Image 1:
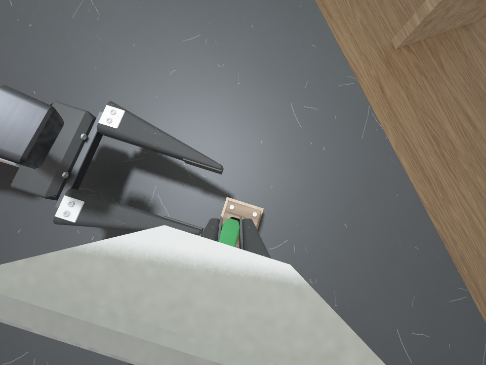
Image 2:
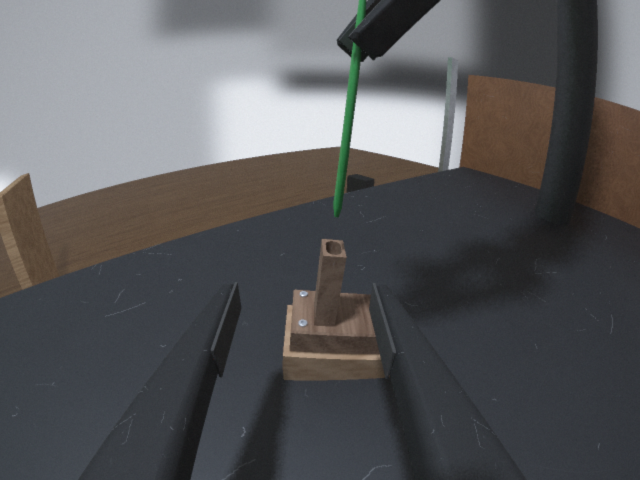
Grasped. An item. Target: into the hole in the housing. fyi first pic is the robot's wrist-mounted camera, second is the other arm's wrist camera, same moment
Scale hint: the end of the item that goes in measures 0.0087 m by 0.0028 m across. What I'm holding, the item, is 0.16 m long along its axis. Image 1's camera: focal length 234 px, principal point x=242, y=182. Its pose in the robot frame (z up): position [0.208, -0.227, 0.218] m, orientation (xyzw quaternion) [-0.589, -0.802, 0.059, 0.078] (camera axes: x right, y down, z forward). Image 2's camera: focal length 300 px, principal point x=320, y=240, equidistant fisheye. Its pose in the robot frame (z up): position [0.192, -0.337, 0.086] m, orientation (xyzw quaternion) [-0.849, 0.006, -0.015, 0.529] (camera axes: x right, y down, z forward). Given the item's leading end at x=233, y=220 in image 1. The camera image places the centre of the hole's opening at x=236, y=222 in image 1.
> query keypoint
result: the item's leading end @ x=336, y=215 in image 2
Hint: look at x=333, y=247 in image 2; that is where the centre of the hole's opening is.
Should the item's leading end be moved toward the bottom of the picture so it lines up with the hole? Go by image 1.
Yes
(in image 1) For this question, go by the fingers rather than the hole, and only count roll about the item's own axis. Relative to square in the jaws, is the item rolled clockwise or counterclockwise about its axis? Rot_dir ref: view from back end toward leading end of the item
Clockwise
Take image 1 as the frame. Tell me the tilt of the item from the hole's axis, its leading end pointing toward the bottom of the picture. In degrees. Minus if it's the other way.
0
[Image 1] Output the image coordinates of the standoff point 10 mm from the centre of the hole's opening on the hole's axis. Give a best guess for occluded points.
x=236, y=222
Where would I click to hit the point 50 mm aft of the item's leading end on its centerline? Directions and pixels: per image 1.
x=231, y=226
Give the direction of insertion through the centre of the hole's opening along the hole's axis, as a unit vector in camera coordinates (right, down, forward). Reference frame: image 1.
[-0.03, 0.11, 0.99]
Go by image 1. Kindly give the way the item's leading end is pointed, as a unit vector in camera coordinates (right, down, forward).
[-0.03, 0.11, 0.99]
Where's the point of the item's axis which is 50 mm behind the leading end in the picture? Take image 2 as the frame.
x=352, y=86
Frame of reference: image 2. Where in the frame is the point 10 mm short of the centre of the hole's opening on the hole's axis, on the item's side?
x=336, y=226
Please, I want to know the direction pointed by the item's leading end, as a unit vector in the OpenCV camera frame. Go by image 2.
[-0.10, 0.89, 0.44]
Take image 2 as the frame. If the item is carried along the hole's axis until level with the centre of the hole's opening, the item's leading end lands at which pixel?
x=331, y=250
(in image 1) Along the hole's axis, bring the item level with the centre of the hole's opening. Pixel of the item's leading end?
x=233, y=219
